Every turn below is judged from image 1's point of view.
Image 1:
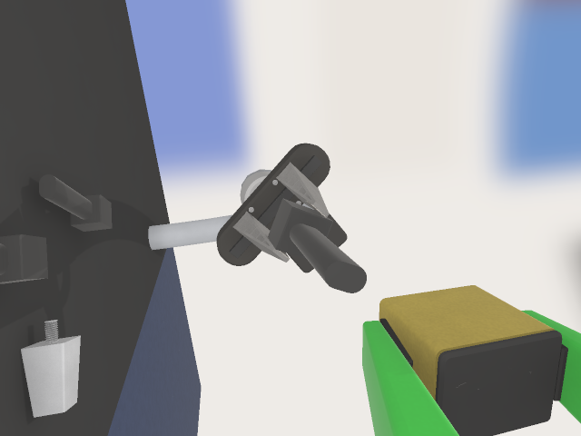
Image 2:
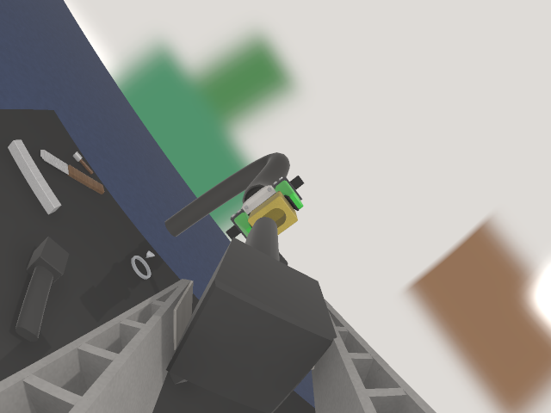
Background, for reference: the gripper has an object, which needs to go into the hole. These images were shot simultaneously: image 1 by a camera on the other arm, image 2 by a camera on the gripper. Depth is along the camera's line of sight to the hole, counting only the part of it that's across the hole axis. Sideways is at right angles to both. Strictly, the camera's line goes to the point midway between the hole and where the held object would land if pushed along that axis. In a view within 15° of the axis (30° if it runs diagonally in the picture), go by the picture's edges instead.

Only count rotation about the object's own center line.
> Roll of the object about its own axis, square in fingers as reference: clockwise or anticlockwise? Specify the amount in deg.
anticlockwise, 21°
